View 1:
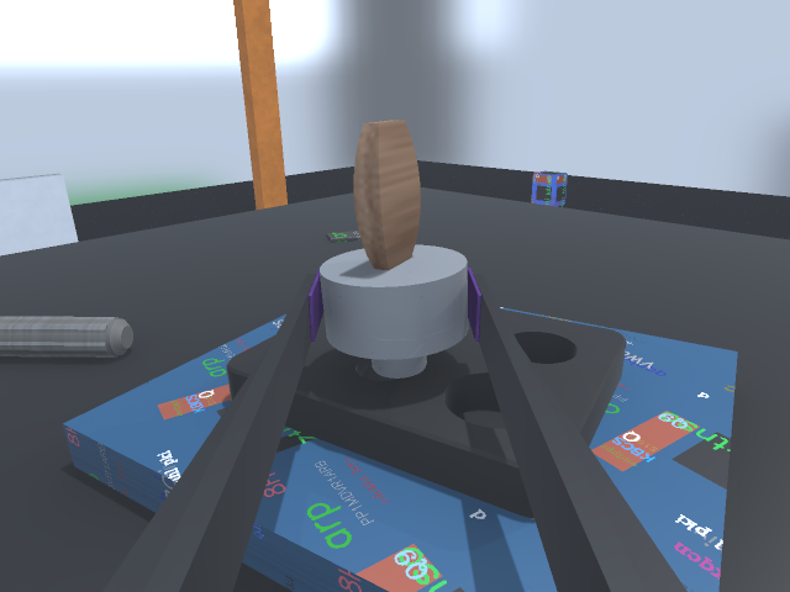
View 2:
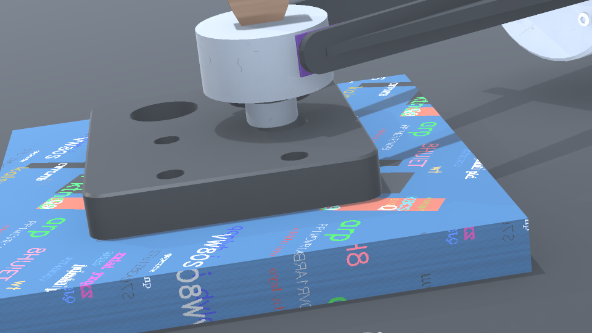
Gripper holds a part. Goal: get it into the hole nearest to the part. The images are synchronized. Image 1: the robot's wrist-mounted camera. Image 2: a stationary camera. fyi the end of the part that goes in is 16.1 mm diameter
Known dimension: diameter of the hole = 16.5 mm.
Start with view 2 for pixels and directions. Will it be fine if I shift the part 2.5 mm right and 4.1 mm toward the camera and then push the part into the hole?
No. Swing the part's upper end 2 degrees away from the camera, pivoting on its tip. Then make that move, and guide it straight in.
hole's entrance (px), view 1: (383, 367)
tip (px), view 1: (399, 365)
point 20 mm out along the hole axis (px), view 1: (381, 304)
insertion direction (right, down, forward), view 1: [0.02, 0.94, 0.35]
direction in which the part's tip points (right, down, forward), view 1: [0.06, 0.94, 0.34]
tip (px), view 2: (272, 119)
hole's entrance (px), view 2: (281, 123)
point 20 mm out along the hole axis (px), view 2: (273, 60)
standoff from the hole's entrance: 0.5 mm
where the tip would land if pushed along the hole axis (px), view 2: (272, 121)
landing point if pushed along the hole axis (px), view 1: (399, 367)
